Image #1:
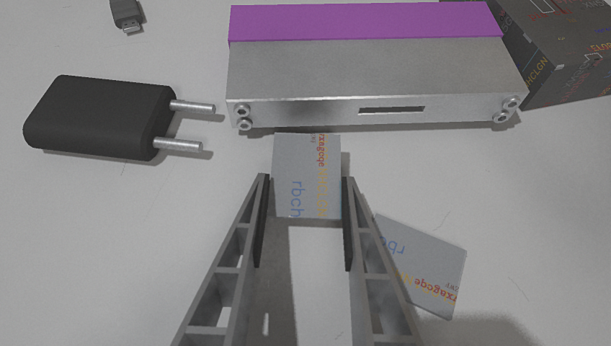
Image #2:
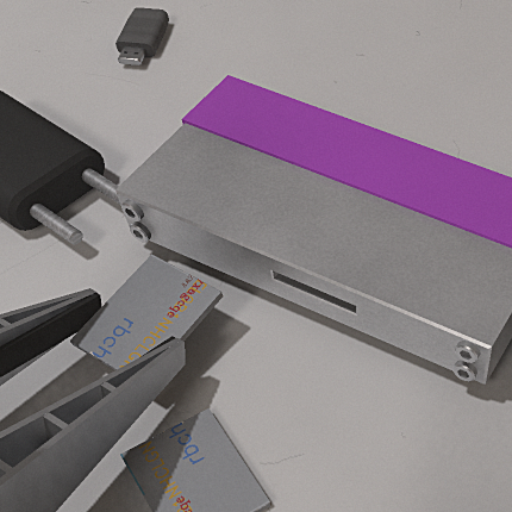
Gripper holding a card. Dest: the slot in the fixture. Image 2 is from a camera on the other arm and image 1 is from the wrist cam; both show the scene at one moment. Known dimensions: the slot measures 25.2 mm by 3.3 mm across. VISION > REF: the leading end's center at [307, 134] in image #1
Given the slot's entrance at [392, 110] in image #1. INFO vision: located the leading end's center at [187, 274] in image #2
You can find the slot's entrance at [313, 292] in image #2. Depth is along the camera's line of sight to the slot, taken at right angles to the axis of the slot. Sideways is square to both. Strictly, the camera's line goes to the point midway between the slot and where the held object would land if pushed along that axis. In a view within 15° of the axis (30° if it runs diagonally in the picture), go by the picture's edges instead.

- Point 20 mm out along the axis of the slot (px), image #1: [402, 153]
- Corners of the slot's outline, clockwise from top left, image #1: [359, 108], [425, 106], [423, 112], [358, 114]
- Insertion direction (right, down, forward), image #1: [-0.05, -0.84, 0.54]
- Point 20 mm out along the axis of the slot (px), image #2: [271, 346]
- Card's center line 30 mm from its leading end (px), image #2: [111, 358]
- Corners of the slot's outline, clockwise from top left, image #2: [271, 271], [355, 306], [355, 314], [273, 279]
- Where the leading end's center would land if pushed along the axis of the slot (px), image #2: [209, 250]
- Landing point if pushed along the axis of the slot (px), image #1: [305, 114]
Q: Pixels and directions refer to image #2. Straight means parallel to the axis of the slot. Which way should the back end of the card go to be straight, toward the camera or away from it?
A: Toward the camera, by 8°.
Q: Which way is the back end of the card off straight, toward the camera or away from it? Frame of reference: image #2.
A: Away from the camera, by 8°.
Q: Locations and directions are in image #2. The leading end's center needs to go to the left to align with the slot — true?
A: No
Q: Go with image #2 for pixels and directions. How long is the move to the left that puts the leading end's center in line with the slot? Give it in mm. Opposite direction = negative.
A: -28
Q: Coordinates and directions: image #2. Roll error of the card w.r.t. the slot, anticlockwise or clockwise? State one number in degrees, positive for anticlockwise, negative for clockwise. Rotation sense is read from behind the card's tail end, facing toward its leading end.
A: 1
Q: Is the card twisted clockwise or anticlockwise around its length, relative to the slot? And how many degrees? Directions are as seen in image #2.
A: Anticlockwise, 1°
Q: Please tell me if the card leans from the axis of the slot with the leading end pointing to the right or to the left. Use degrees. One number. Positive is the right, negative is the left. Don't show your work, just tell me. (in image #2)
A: 1
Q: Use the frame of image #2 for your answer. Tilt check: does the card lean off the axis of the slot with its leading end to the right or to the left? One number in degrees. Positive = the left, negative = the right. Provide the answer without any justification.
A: -1
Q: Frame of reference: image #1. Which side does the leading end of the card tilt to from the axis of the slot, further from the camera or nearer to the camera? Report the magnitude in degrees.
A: Nearer, 5°
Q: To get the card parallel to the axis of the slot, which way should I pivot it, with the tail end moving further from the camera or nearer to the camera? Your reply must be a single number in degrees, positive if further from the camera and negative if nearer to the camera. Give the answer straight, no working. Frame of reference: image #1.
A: -5
